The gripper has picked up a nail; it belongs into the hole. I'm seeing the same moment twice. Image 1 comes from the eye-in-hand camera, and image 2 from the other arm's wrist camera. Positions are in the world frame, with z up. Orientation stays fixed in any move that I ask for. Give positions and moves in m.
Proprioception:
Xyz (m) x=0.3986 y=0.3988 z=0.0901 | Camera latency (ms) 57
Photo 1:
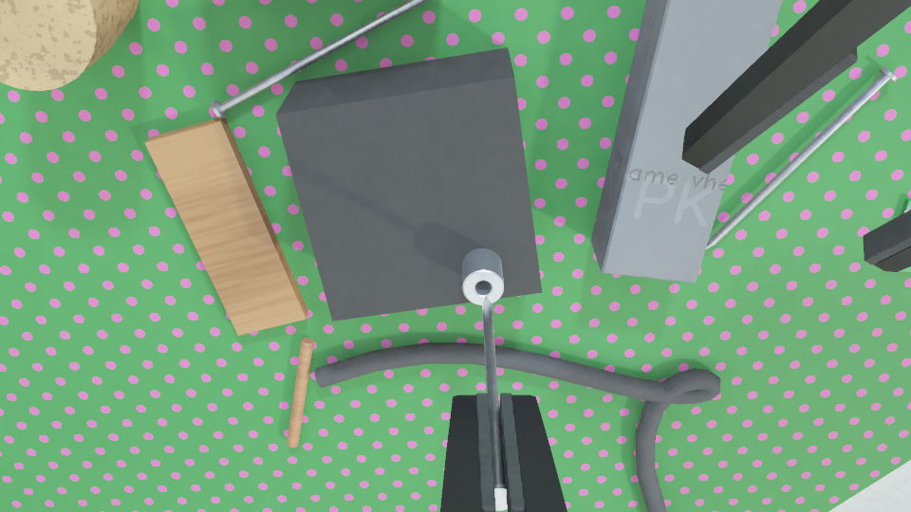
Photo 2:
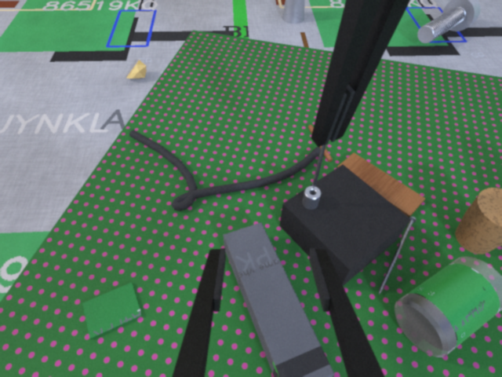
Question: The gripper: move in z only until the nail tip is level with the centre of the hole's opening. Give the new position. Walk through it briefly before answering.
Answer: Now at x=0.3986 y=0.3988 z=0.0901
Move by x=0.0000 y=0.0000 z=-0.0043
x: 0.3986 + 0.0000 = 0.3986
y: 0.3988 + 0.0000 = 0.3988
z: 0.0901 - 0.0043 = 0.0858
So: x=0.3986 y=0.3988 z=0.0858
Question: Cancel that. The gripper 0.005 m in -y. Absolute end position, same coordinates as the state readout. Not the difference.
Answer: x=0.3986 y=0.3938 z=0.0901
